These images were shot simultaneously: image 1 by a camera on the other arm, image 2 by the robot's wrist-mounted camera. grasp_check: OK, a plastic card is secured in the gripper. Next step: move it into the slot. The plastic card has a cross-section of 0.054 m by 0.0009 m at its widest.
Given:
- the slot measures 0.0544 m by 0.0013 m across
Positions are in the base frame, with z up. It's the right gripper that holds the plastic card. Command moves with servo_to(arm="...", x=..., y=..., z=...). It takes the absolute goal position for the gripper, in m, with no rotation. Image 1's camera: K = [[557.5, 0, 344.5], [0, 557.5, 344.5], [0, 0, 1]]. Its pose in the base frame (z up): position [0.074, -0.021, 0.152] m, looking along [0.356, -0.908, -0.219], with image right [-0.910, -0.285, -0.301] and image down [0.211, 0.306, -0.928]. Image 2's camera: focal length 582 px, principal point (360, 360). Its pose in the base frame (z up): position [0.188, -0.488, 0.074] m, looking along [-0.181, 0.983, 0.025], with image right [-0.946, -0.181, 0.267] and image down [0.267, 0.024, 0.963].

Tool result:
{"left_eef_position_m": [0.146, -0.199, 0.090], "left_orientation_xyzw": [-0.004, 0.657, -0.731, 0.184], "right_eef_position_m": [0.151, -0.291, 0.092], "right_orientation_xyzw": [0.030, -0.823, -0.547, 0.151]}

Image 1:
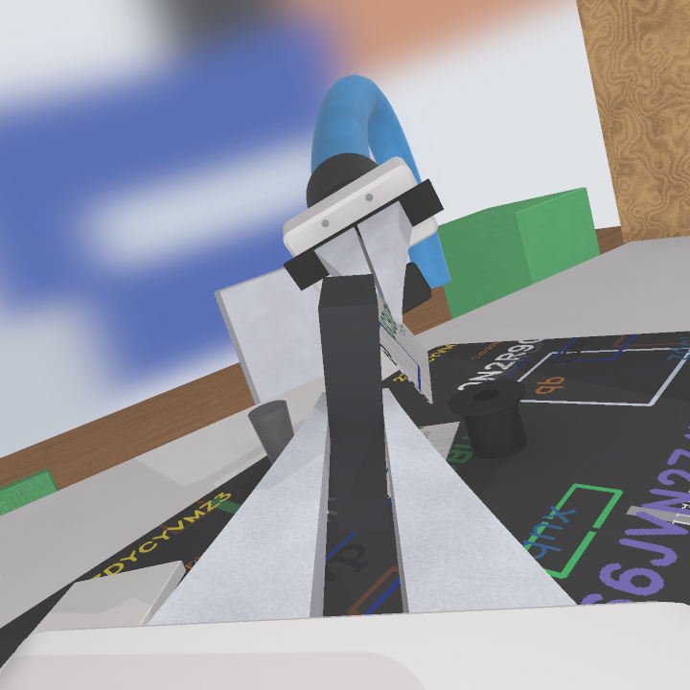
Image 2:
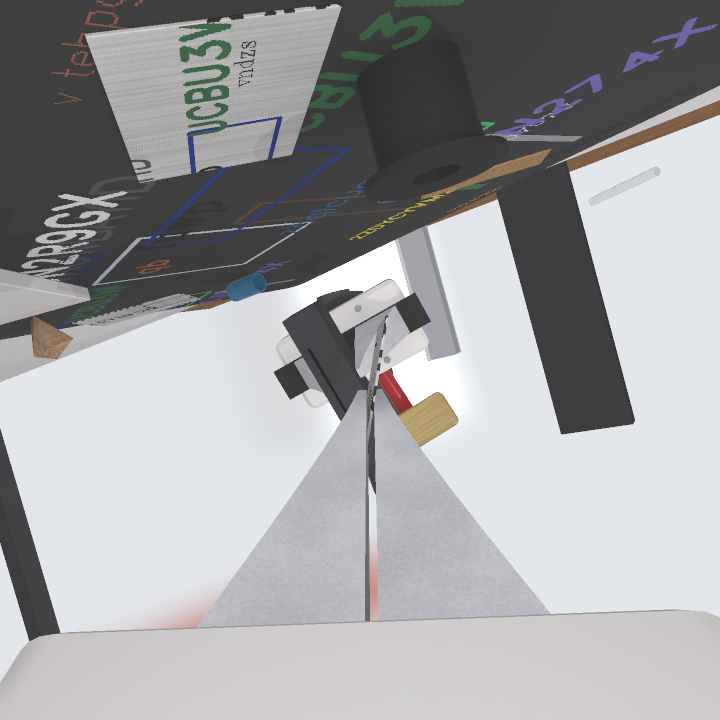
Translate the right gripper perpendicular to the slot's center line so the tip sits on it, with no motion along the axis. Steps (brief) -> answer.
Now at [0.151, -0.291, 0.092]
Move by [0.017, 0.005, 0.004]
x: 0.151 + 0.017 = 0.168
y: -0.291 + 0.005 = -0.286
z: 0.092 + 0.004 = 0.096
Answer: servo_to(arm="right", x=0.168, y=-0.286, z=0.096)
